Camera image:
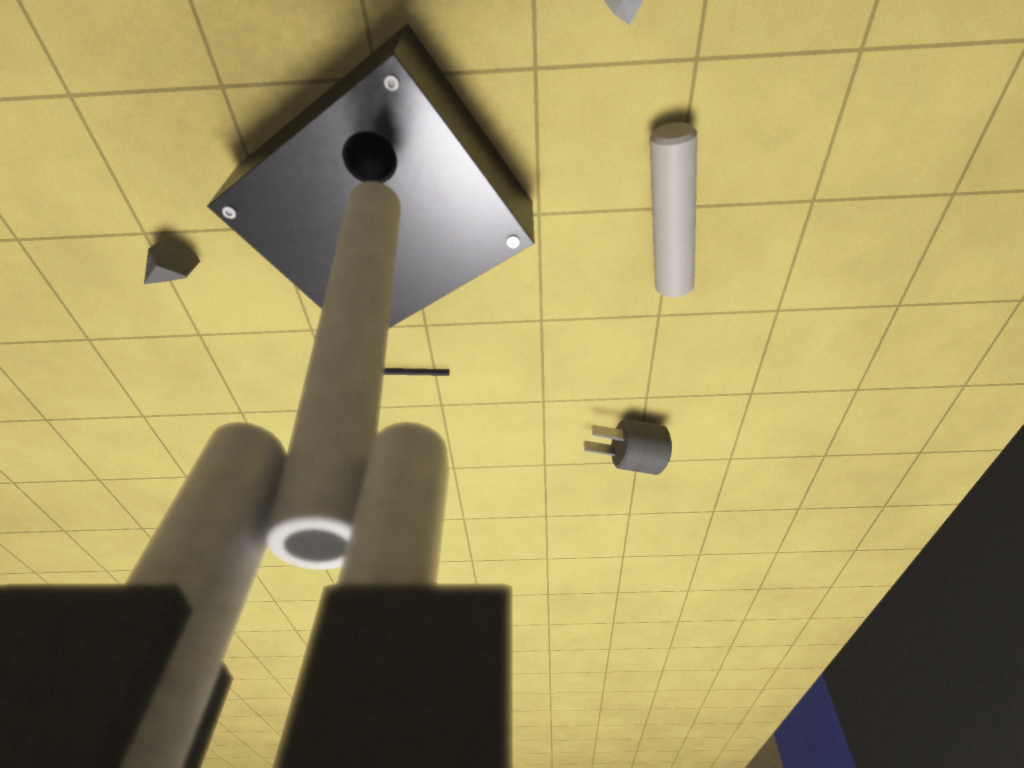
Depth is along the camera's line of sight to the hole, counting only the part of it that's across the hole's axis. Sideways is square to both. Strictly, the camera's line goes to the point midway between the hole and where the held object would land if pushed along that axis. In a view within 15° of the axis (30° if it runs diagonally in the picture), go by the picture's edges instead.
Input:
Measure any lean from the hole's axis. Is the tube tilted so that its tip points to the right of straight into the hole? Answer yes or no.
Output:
no
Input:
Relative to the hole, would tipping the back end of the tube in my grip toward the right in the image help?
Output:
No
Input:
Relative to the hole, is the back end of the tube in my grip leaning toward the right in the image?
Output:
Yes
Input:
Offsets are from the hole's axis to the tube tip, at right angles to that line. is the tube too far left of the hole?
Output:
no
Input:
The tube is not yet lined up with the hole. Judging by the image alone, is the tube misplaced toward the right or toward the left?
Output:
Toward the right
